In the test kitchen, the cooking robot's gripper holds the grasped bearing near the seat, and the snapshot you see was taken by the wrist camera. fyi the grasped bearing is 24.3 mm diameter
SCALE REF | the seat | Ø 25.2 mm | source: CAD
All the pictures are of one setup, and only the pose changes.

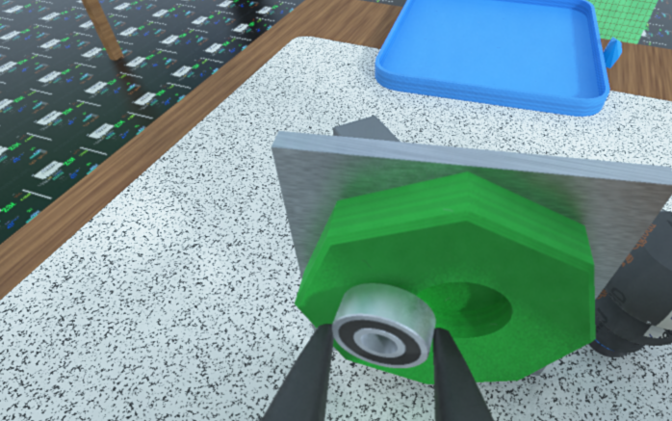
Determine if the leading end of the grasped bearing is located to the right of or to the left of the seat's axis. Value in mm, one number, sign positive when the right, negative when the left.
-18

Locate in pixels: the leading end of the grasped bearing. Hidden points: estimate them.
[388, 313]

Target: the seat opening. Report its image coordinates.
[460, 312]

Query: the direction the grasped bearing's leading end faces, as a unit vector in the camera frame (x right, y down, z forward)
[0.25, -0.76, 0.59]

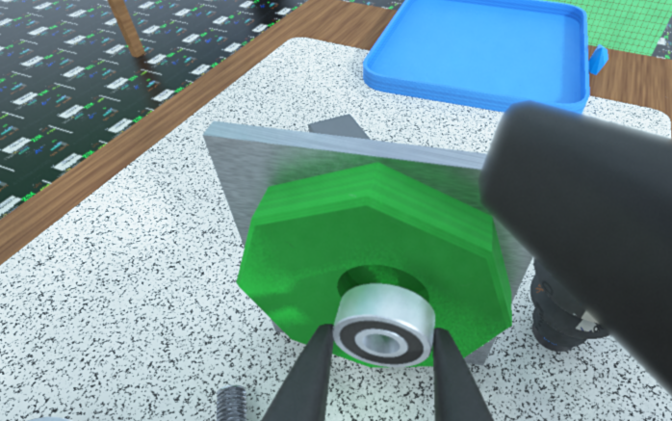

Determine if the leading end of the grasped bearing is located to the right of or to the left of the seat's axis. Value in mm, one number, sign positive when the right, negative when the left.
2

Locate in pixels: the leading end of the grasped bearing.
[387, 313]

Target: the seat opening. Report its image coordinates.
[382, 295]

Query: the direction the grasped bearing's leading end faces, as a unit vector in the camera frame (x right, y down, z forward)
[0.17, -0.77, 0.61]

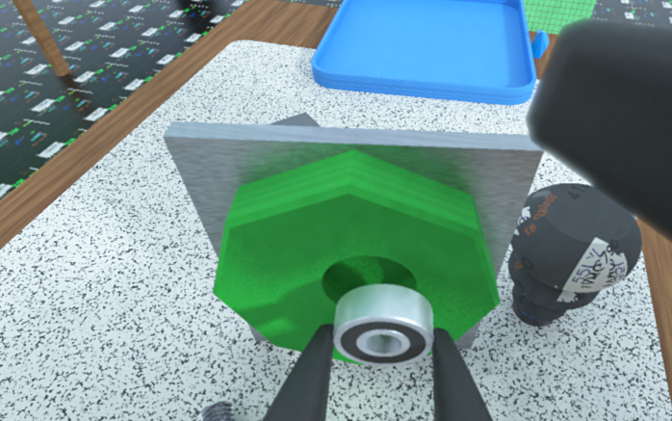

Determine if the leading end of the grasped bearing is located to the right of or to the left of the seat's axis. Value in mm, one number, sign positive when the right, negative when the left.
4

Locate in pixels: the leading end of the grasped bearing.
[384, 313]

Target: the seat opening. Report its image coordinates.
[369, 287]

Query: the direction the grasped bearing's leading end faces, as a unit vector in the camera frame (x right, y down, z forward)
[0.03, -0.78, 0.62]

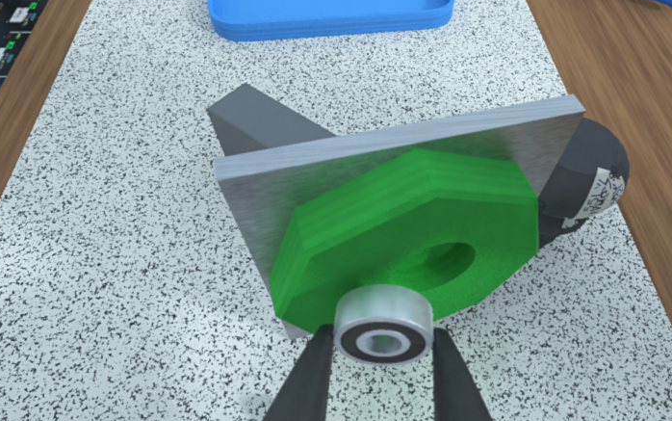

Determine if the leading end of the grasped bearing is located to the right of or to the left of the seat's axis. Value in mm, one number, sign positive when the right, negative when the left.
-16

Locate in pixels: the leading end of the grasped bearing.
[384, 312]

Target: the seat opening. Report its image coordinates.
[432, 269]

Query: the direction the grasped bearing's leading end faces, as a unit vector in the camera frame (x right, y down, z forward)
[0.03, -0.78, 0.62]
